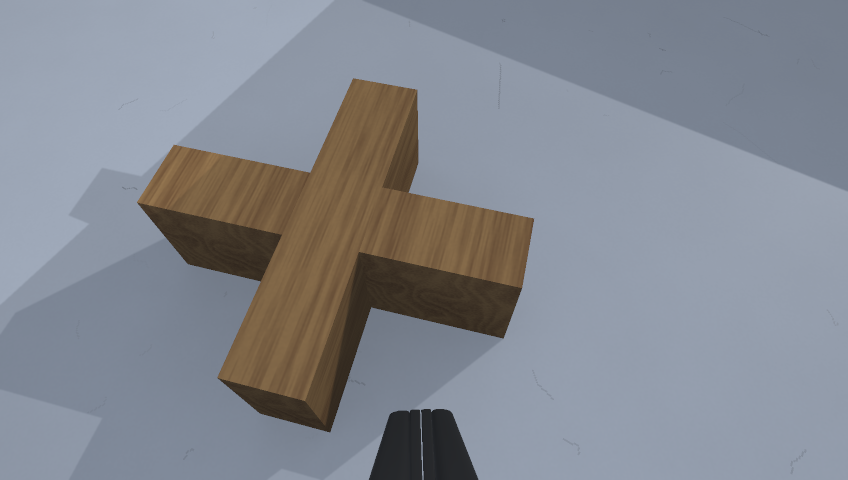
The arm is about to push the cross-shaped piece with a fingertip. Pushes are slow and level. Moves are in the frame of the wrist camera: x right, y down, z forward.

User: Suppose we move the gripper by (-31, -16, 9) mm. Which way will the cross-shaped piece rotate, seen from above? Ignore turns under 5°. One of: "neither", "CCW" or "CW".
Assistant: CW

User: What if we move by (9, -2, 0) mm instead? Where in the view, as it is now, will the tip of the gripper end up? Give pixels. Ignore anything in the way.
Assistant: (466, 408)

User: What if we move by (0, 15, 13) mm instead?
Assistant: (421, 466)
